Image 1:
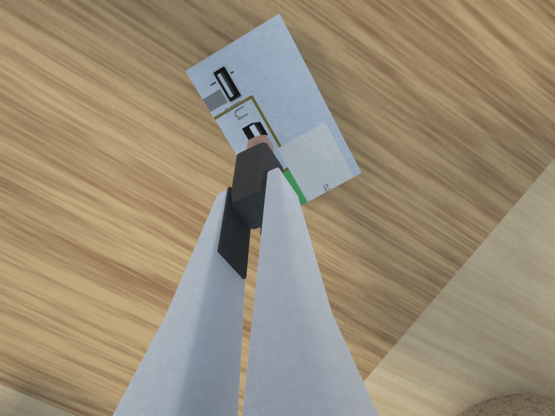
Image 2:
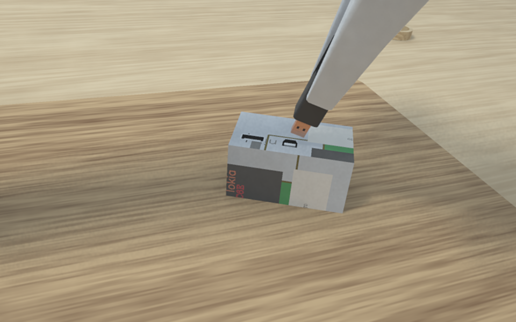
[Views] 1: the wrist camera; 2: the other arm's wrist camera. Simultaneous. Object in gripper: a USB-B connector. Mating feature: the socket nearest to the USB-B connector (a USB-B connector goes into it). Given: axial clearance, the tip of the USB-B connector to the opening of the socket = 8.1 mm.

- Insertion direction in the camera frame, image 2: [-0.08, 0.83, 0.55]
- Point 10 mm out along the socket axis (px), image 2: (292, 127)
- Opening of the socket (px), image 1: (255, 133)
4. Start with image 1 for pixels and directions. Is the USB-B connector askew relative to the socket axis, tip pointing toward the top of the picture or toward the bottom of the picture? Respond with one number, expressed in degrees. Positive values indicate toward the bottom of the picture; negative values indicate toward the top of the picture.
-21
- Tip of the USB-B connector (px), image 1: (261, 143)
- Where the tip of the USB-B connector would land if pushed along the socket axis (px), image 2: (296, 143)
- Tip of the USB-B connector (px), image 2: (297, 131)
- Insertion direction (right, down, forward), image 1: [-0.04, -0.34, 0.94]
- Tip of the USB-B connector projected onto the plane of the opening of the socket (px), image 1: (261, 139)
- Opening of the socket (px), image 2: (289, 143)
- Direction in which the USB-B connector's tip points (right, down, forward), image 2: [-0.32, 0.61, 0.72]
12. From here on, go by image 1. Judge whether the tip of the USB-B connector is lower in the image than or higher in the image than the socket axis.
Lower
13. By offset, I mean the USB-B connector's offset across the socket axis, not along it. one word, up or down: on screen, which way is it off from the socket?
down
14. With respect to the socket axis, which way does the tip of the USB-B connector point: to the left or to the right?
Right
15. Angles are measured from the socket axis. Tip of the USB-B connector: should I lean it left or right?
Left.
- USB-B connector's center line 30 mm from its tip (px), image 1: (257, 193)
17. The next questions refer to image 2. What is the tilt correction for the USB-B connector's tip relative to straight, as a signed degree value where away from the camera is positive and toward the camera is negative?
-14°
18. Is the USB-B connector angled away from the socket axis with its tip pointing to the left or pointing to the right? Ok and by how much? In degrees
Left, 16°
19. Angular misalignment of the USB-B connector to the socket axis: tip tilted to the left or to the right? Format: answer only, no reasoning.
Left
